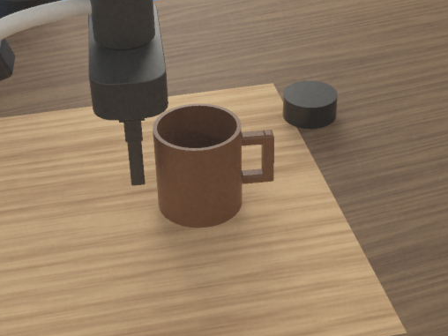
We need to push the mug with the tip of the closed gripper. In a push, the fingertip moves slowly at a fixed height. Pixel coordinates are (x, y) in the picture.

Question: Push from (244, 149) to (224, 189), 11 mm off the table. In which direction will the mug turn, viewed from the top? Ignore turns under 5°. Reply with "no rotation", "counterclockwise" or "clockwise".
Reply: clockwise
